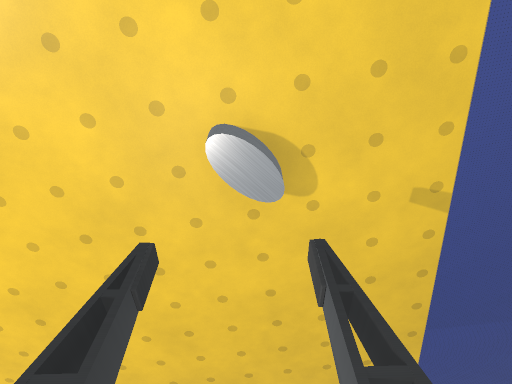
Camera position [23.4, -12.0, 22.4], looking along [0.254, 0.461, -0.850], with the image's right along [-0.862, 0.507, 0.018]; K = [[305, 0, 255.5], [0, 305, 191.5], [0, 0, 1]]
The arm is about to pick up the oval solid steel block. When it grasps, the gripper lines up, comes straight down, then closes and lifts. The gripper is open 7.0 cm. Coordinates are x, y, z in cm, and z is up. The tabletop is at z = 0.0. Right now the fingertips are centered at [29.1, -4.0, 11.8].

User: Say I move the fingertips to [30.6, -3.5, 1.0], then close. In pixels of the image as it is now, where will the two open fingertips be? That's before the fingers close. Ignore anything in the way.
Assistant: [182, 167] and [271, 166]

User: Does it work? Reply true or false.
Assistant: false
